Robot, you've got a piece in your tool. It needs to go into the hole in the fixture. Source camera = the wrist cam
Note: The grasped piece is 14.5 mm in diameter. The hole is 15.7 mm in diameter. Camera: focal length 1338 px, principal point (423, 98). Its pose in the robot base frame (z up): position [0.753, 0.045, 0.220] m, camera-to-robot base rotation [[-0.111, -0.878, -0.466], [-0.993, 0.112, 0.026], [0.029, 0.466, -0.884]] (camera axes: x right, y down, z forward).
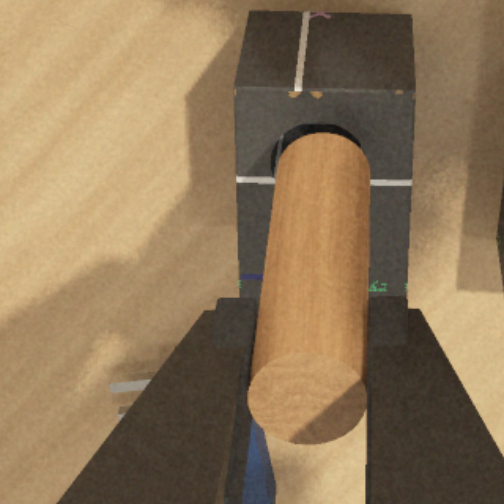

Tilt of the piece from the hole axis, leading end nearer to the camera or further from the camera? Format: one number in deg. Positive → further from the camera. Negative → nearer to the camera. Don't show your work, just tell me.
0
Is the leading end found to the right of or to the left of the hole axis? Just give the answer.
Right
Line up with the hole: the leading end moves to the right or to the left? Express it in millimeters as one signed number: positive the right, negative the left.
-0.9
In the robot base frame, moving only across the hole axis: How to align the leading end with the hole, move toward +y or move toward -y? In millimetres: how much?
1.8 mm +y
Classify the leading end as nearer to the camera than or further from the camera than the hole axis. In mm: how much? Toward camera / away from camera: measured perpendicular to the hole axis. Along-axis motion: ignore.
4.1 mm nearer
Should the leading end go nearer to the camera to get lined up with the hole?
No
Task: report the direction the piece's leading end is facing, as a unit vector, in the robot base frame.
[0.01, 0.00, -1.00]
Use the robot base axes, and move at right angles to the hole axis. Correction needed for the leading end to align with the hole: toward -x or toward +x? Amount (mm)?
3.9 mm -x
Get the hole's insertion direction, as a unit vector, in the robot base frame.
[0.00, 0.00, -1.00]
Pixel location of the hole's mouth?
(318, 163)
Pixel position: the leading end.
(323, 173)
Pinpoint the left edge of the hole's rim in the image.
(270, 160)
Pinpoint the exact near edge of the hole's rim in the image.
(321, 122)
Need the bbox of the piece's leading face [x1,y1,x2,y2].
[277, 133, 369, 212]
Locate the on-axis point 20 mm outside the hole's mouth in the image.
(313, 231)
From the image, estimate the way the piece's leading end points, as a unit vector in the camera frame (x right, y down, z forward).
[-0.03, -0.47, 0.88]
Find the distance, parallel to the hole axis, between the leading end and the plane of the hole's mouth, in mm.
9.7 mm
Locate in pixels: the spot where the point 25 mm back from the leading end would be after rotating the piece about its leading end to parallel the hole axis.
(317, 265)
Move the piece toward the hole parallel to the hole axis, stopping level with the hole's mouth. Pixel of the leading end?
(325, 142)
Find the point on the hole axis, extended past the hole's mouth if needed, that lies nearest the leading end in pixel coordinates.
(316, 195)
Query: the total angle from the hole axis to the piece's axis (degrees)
0
